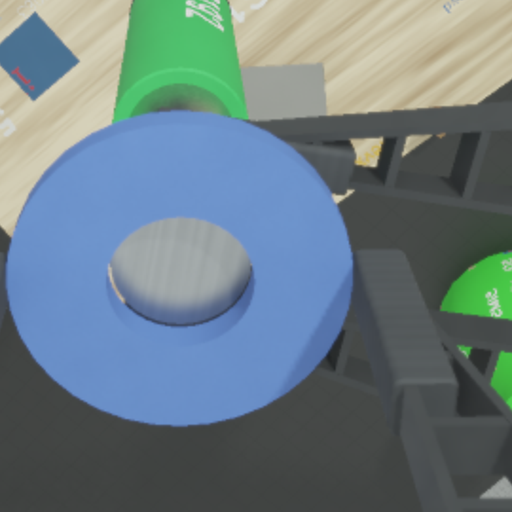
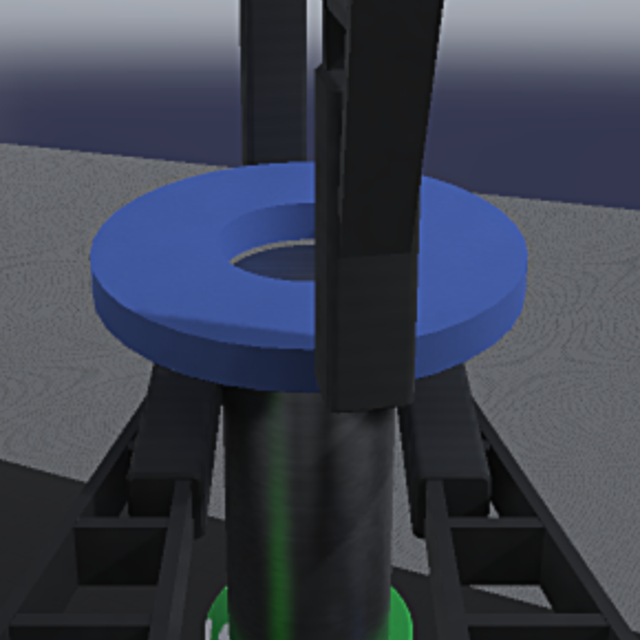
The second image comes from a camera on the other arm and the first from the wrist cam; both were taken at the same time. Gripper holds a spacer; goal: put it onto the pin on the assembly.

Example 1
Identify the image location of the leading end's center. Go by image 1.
(180, 265)
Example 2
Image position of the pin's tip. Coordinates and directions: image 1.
(180, 263)
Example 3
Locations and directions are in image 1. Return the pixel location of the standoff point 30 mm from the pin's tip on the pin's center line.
(180, 364)
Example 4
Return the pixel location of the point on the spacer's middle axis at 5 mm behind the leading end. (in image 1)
(180, 280)
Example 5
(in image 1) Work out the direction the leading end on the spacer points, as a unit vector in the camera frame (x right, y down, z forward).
[-0.03, -0.34, 0.94]
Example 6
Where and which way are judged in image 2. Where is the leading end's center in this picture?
(308, 278)
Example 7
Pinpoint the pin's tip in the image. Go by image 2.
(308, 282)
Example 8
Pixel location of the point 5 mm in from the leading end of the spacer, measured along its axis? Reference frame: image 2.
(308, 246)
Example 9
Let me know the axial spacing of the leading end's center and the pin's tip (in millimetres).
0.7
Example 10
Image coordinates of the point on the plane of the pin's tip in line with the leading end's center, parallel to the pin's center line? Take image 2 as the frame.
(308, 282)
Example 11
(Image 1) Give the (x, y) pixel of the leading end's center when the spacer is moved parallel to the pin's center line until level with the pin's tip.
(180, 263)
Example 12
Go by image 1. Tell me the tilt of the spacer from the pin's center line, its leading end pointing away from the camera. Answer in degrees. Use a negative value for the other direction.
0
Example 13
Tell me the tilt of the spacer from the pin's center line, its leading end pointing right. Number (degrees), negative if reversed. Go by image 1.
0
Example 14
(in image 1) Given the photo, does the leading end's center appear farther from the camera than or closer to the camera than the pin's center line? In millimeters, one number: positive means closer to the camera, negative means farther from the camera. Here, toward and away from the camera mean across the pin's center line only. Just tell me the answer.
0.0
